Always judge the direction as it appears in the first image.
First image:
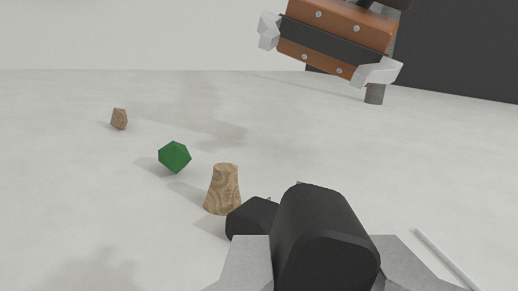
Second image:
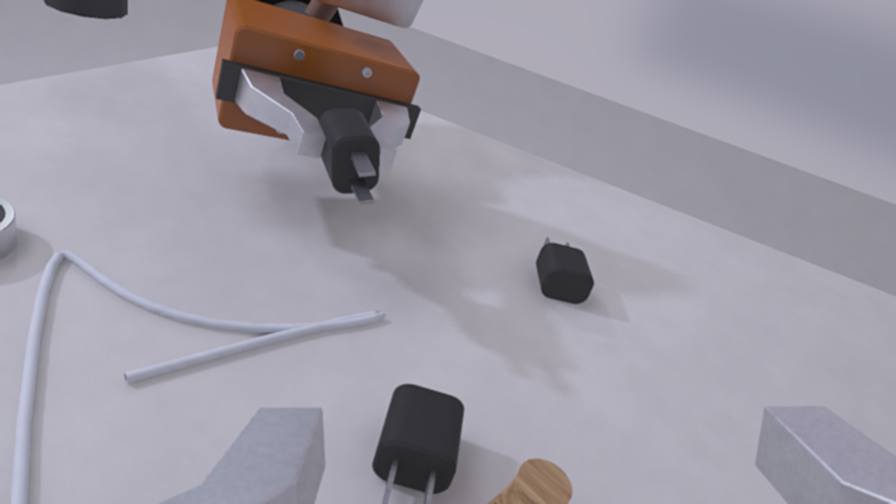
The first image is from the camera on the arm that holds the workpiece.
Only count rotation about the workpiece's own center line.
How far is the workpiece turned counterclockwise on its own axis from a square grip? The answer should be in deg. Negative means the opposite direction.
-16
